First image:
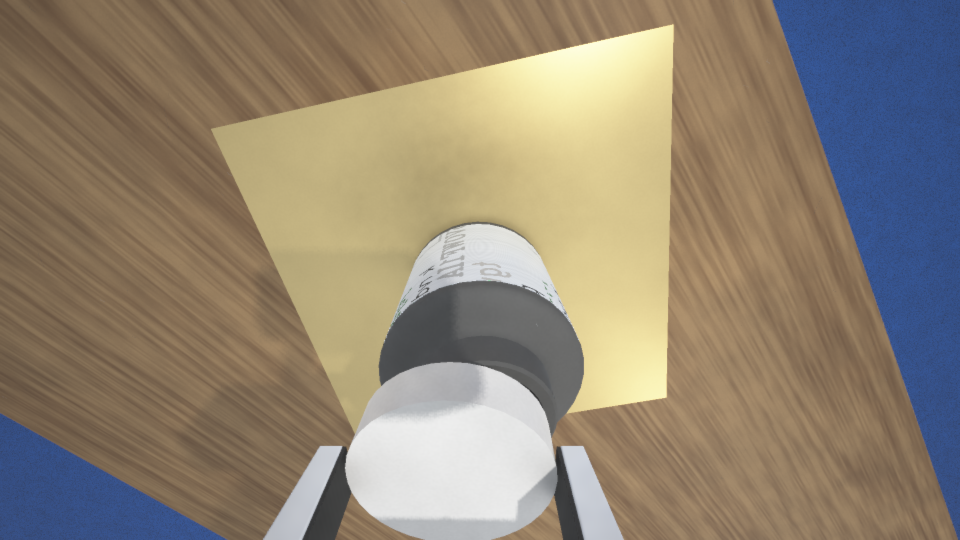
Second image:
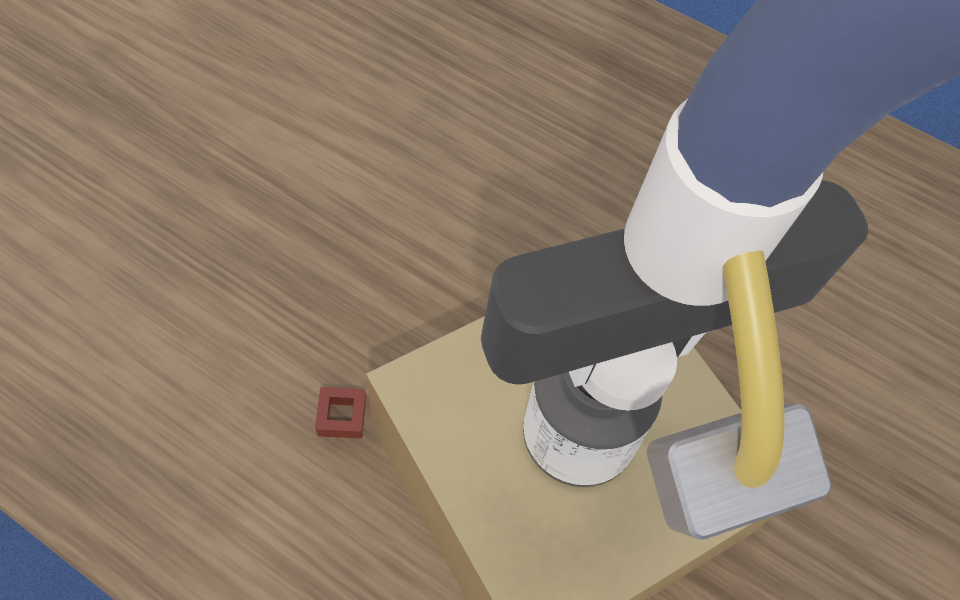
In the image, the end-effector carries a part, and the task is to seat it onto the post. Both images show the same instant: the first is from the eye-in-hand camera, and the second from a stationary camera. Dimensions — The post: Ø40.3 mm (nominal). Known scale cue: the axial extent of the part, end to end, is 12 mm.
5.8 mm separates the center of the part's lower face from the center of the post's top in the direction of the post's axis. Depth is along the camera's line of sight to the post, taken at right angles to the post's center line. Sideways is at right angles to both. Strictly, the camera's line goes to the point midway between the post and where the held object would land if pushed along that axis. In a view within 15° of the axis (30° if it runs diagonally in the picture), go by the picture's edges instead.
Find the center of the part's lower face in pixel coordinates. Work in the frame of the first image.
(455, 435)
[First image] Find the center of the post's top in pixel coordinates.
(483, 423)
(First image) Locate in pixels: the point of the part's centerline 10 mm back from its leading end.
(451, 473)
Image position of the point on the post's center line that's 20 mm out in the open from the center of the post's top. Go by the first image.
(485, 496)
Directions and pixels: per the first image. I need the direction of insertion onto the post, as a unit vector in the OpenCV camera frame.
[-0.02, -0.40, 0.91]
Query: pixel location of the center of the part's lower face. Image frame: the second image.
(622, 365)
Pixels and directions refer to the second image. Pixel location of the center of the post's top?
(605, 371)
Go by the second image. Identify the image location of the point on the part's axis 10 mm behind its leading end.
(627, 356)
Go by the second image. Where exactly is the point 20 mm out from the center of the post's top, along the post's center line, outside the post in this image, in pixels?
(612, 353)
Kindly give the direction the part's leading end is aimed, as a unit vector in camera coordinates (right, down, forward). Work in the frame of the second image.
[-0.09, 0.51, 0.86]
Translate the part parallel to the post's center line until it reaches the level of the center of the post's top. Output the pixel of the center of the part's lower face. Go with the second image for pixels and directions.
(620, 370)
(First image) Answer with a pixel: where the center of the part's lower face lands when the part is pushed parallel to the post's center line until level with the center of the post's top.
(456, 417)
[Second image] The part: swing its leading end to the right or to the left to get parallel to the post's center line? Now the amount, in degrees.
right, 1.3°
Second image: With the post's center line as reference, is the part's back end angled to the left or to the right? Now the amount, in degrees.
right, 1.3°
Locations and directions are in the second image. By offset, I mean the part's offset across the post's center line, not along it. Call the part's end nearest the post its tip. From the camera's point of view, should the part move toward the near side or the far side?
Toward the near side.
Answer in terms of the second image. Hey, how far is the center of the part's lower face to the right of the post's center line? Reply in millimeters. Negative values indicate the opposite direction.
7
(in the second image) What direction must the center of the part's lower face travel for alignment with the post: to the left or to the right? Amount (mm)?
left, 7 mm
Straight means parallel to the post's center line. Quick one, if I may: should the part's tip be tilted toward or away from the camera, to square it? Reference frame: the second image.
Away
